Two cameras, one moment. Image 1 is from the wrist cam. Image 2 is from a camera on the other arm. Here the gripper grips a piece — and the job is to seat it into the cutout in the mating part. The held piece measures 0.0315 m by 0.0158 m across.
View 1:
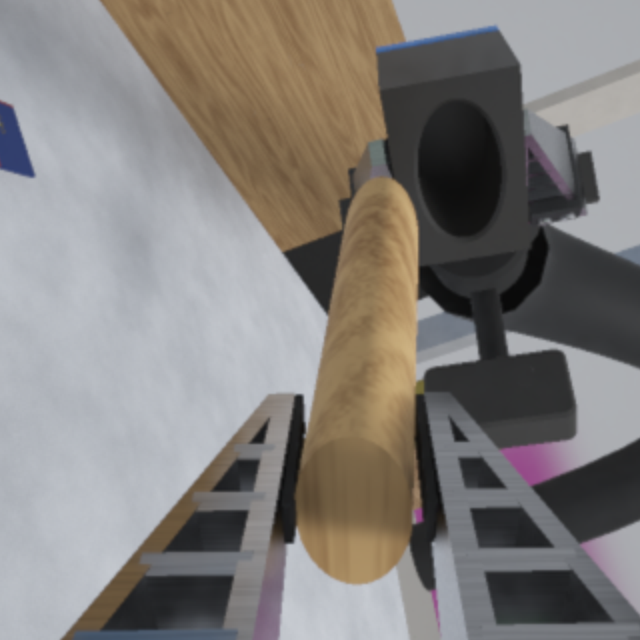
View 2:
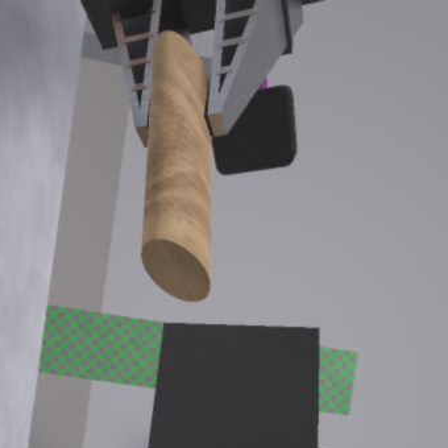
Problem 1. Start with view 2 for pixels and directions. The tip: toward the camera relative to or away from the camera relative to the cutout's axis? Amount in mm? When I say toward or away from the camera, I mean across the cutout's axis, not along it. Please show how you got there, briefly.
View 2: tip at (177, 274), cutout at (245, 367)
View 1: tip at (381, 244), cutout at (460, 175)
Let g be the gap along the axis, d the offset away from view 2's camera, and s the offset to the right in view 2
s ≈ -19.9 mm
In view 2 it looks 24.3 mm out along the axis: 0.93 g - 0.36 d - 0.03 s = 24.3
In view 1 it looks 9.0 mm out along the axis: 0.43 g - 0.9 d - 0.02 s = 9.0
Solving: g = 26.7 mm, d = 3.2 mm
So: 3.2 mm away
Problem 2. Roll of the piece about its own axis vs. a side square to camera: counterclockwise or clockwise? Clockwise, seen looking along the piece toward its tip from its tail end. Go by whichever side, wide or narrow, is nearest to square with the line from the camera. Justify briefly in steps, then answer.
Across its tip, its midline runs from (151, 278) to (205, 269)
Square to the camera, that would run from (148, 272) to (206, 276)
So it's rolled about 22° clockwise
So: clockwise
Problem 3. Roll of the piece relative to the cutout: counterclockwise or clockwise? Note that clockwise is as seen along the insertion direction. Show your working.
Across its tip, its midline runs from (151, 278) to (205, 269)
Matched to the cutout, that would run from (149, 275) to (206, 272)
So it's rolled about 11° clockwise
So: clockwise
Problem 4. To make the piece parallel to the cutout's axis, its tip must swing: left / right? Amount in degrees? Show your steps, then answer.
Tip at (177, 274)
50 mm back along its center line: (182, 131)
If it were straight, that would be at (195, 131)
The difference has a component of 12.9 px left
At about 3.3 px/mm, that's 12.9 / 3.3 = 3.9 mm
Its tail end leans asin(3.9 / 50) = 4° that way, so its tip points right
So: 4 degrees left
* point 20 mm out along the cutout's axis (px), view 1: (471, 214)
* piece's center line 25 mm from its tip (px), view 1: (374, 314)
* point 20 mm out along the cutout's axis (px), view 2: (250, 297)
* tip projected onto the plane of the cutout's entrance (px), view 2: (166, 364)
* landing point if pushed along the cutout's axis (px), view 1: (378, 189)
